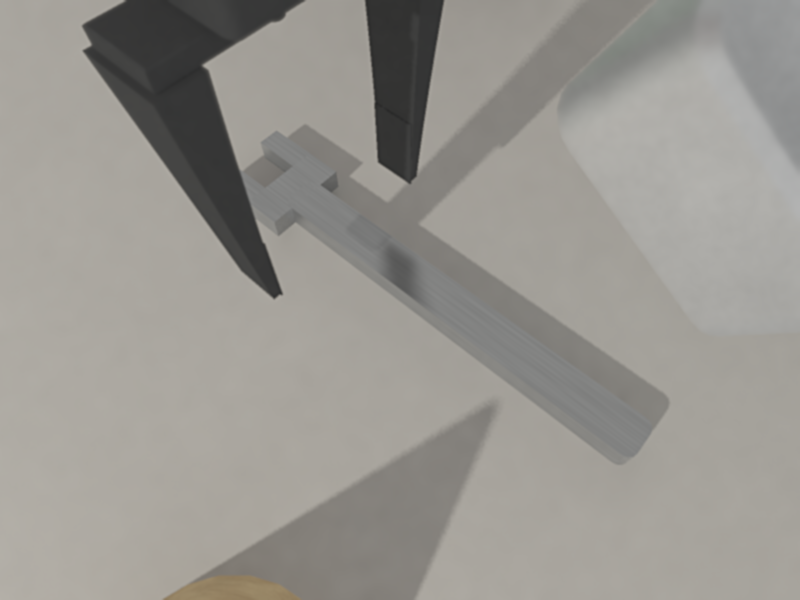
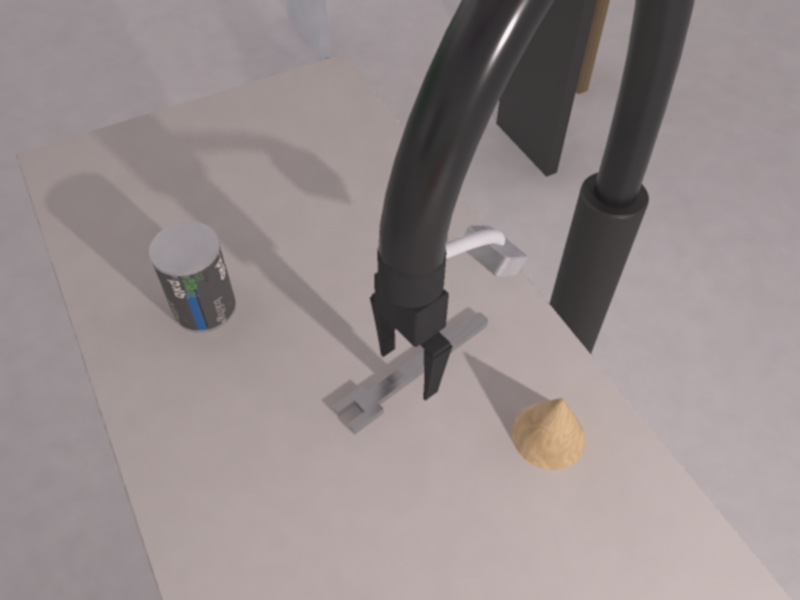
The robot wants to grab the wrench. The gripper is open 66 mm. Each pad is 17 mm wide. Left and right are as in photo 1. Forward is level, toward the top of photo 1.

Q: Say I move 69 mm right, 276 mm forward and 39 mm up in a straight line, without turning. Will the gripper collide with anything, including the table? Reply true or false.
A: true
